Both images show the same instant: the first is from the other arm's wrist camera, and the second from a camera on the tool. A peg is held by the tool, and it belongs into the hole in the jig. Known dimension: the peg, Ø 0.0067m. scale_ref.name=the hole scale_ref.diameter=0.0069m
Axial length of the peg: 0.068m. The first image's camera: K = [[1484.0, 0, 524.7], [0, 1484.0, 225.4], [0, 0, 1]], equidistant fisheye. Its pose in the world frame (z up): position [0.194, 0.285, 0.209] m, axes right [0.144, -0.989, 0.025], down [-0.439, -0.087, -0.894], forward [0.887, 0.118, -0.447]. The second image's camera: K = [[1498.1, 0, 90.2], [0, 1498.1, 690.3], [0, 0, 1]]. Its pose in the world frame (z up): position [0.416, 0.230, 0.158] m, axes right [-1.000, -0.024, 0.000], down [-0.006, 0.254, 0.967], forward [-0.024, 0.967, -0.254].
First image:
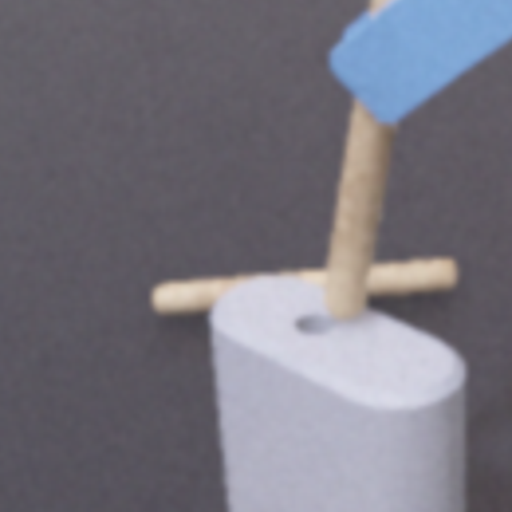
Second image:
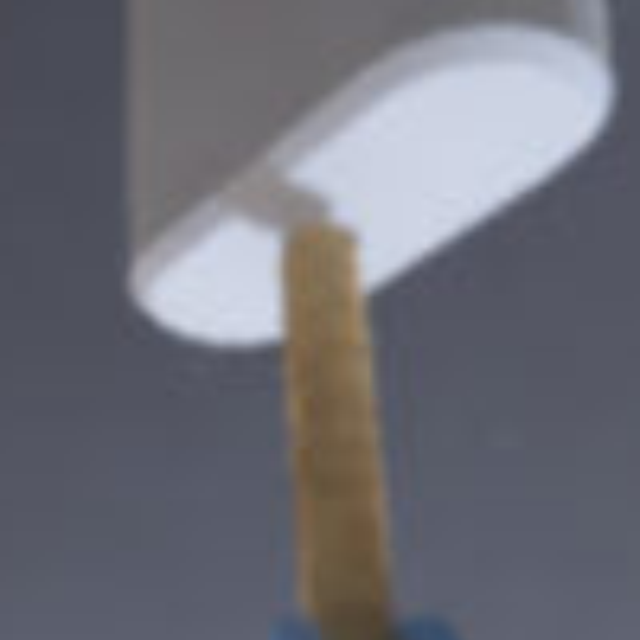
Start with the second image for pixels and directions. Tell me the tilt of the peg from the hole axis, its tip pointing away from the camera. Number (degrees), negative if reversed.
10

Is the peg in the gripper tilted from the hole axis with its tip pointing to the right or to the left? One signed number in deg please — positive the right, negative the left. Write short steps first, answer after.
Tip at (316, 232)
30 mm back along its center line: (342, 542)
If it were straight, that would be at (331, 571)
The difference has a component of 12.3 px to the right
At about 13.14 px/mm, that's 12.3 / 13.14 = 0.9 mm
Its rear end leans asin(0.9 / 30) = 2° that way, so its tip points to the left
=> -2

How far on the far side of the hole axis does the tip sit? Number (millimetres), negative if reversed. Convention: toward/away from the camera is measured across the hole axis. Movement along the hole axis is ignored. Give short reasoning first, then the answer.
The second image: tip at (316, 232), hole at (318, 246)
The first image: tip at (341, 316), hole at (315, 323)
Let g be the gap along the axis, d the offset away from the second image's camera, and s the offset to the right in the second image
s ≈ -0.1 mm
In the second image it looks -1.1 mm out along the axis: 0.86 g + 0.51 d = -1.1
In the first image it looks 4.2 mm across the axis (right is positive): -0.99 d - 0.1 s = 4.2
Solving: g = 1.2 mm, d = -4.2 mm
=> -4.2
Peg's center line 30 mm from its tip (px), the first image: (369, 151)
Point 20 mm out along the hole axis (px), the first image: (310, 212)
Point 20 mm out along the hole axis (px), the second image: (327, 460)
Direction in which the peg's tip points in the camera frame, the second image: [0.00, -0.91, 0.42]
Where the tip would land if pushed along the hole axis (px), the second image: (315, 219)
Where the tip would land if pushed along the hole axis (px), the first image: (341, 323)

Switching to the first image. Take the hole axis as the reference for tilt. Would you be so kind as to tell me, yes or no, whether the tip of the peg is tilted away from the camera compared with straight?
Yes

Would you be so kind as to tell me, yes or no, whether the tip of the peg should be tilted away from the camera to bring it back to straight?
No
